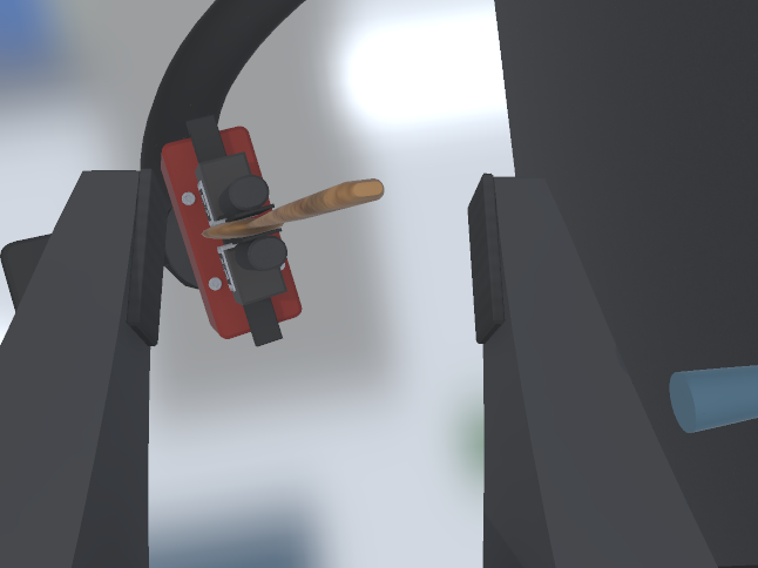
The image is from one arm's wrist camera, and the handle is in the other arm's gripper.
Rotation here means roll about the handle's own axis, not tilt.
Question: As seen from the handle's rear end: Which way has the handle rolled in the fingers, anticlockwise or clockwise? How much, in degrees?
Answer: 8° anticlockwise
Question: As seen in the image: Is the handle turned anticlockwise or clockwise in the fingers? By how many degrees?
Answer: 8° clockwise
